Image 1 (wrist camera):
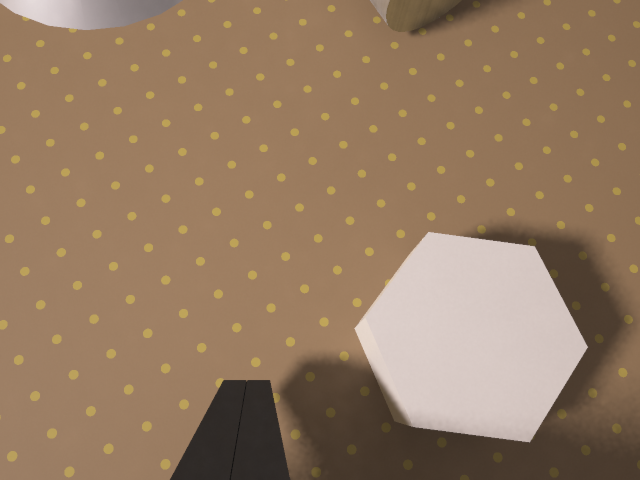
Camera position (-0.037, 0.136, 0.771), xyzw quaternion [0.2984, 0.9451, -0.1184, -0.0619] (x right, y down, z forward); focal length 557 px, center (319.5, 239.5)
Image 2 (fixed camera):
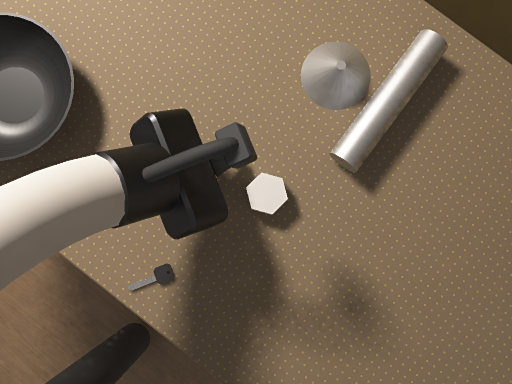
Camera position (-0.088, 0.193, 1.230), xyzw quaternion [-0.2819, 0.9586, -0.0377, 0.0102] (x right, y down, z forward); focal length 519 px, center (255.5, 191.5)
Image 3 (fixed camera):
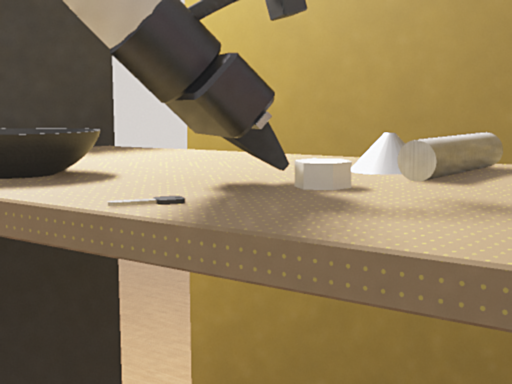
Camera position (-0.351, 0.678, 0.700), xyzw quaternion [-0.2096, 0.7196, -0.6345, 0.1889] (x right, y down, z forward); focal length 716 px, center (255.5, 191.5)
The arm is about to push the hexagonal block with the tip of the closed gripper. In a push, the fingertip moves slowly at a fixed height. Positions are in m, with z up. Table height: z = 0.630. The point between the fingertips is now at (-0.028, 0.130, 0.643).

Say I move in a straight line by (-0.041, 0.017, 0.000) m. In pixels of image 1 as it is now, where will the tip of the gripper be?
(440, 345)

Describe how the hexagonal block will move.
It slides along with almost no turn.

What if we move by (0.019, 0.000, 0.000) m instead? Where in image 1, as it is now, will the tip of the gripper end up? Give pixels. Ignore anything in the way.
(174, 444)

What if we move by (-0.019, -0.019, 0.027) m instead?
(262, 244)
